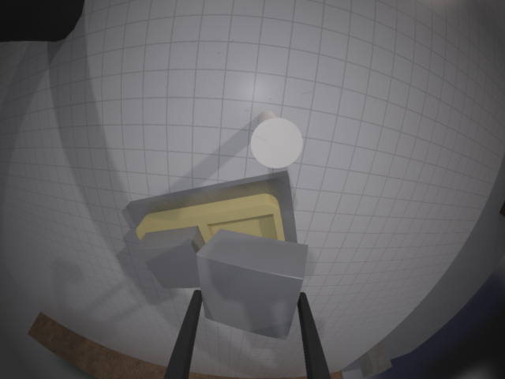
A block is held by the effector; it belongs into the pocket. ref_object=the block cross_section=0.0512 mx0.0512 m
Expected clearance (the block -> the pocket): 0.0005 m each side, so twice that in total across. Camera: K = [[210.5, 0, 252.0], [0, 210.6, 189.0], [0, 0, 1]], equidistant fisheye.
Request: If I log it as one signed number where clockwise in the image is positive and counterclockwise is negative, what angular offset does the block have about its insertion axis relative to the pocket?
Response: 13.1°
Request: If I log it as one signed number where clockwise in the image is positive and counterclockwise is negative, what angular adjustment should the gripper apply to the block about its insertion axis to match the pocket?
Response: -13.1°
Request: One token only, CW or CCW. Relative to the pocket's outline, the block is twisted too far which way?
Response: CW
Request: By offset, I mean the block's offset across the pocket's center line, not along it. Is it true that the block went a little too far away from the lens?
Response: No
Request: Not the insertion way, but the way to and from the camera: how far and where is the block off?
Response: 16.6 mm too close to the camera
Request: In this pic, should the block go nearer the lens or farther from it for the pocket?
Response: Farther
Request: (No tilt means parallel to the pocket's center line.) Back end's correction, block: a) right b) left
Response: a
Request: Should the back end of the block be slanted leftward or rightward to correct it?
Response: It should be slanted rightward.
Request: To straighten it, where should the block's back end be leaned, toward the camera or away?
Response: It should be leaned away from the camera.
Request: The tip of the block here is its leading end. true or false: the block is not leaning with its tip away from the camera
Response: false
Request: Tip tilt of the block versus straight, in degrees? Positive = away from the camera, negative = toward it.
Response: +9.3°
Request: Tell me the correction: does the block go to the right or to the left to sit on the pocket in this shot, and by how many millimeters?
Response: To the left, 9.6 millimeters
